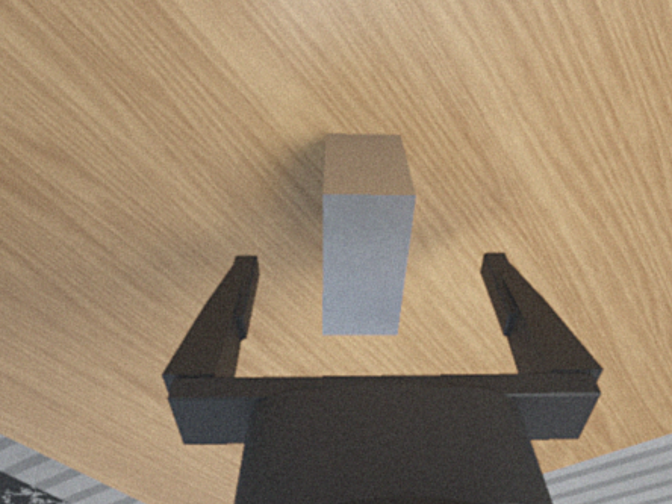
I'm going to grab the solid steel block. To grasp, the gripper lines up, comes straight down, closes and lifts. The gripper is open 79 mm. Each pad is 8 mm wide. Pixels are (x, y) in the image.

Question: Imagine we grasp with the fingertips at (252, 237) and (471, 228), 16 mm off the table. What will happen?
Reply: It's held firmly, and lifts cleanly.
